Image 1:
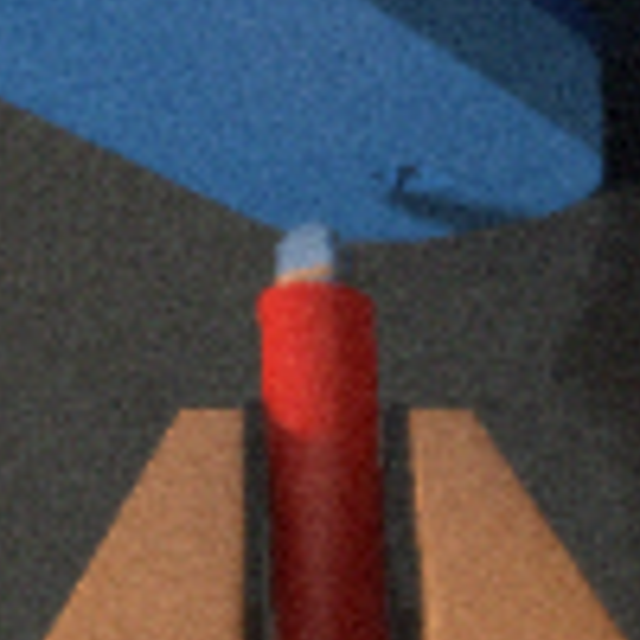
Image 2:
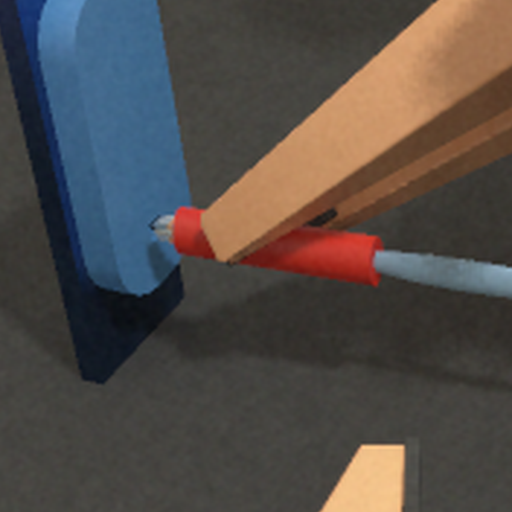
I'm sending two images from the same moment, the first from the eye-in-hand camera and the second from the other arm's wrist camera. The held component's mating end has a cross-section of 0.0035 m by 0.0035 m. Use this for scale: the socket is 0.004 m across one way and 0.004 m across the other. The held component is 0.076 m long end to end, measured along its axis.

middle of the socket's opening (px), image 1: (411, 178)
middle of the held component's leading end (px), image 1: (314, 228)
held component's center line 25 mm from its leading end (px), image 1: (330, 619)
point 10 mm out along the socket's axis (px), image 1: (412, 328)
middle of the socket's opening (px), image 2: (156, 228)
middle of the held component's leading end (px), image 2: (156, 226)
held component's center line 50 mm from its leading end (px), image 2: (418, 268)
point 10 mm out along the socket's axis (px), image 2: (203, 238)
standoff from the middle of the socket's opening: 3.7 mm
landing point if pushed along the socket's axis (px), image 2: (138, 223)
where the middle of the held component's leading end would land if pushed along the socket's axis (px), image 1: (314, 173)
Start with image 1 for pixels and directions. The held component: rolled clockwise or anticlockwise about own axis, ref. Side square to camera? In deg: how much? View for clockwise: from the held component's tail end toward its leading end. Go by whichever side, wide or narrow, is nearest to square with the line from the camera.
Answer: Can't tell exactly from this view: probably between 2.0 deg anticlockwise and 56.0 deg anticlockwise. I'd look again from closer, or from another side.
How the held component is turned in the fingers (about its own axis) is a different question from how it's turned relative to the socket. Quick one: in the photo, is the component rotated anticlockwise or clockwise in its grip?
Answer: It's rotated anticlockwise in its grip.
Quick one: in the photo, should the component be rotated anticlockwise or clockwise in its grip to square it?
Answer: It should be rotated clockwise in its grip.
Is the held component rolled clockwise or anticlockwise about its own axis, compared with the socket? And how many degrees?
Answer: Can't tell exactly from this view: somewhere between 18.0 deg clockwise and 18.0 deg anticlockwise. A closer look or another angle would help.
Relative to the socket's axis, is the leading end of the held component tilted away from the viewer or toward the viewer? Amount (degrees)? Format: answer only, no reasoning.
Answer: away, 1.6 deg
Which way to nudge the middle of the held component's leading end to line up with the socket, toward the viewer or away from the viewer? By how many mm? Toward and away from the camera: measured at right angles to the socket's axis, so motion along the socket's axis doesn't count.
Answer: away, 0.8 mm
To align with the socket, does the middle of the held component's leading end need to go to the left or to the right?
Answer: right
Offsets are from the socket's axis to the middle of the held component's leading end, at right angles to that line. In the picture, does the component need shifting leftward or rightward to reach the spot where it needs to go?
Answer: It needs shifting rightward.
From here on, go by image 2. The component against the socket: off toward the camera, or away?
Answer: toward the camera
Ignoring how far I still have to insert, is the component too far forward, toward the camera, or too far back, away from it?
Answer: It's too far forward.
